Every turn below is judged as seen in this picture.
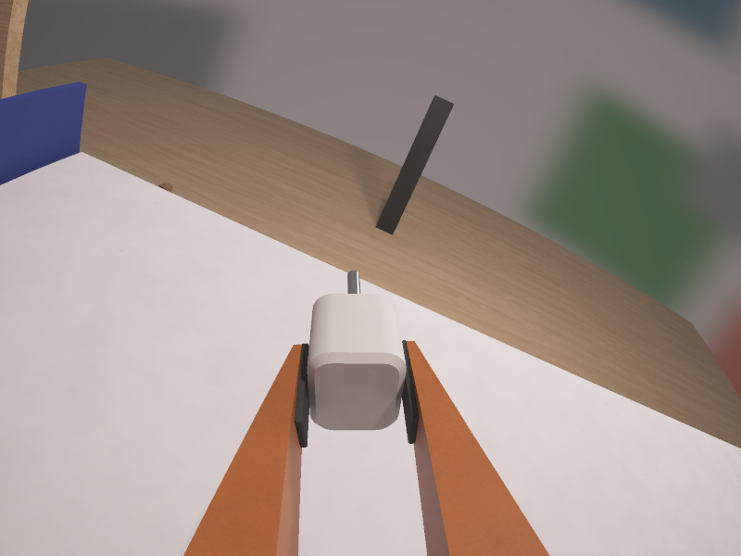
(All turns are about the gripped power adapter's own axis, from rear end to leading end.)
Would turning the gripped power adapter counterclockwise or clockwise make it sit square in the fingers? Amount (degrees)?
3° counterclockwise
